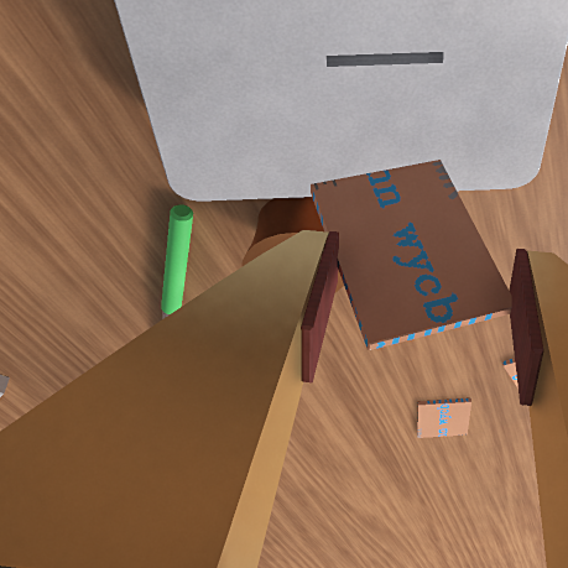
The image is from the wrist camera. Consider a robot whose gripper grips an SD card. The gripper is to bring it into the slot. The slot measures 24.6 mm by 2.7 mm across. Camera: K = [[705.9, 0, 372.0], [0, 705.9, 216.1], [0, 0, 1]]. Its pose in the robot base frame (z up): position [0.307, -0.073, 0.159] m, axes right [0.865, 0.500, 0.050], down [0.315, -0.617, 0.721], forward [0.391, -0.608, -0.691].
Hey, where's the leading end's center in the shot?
(376, 174)
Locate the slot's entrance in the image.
(385, 59)
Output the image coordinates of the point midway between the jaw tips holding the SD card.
(424, 264)
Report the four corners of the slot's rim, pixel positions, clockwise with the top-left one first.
(326, 55), (443, 51), (443, 62), (326, 66)
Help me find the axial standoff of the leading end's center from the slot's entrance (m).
0.0351
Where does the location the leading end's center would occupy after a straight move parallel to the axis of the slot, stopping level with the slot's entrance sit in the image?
(367, 61)
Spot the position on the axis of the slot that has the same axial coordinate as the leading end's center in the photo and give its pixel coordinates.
(397, 172)
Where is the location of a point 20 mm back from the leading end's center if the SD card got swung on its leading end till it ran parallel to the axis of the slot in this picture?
(383, 261)
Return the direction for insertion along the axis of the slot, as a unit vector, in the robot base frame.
[0.00, 0.00, -1.00]
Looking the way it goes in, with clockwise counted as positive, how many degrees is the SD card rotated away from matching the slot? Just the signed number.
+4.3
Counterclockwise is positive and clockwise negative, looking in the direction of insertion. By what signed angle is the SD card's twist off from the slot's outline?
-4.3°
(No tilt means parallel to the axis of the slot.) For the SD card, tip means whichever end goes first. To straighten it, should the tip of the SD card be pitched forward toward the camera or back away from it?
The tip should be pitched back away from the camera.
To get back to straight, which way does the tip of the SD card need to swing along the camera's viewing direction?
Away from the camera
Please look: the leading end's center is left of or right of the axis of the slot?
left
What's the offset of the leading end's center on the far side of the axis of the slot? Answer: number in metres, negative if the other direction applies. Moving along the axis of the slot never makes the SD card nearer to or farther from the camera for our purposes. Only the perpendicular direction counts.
0.0001
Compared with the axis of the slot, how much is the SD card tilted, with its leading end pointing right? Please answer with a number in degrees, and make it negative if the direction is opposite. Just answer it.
-15.0
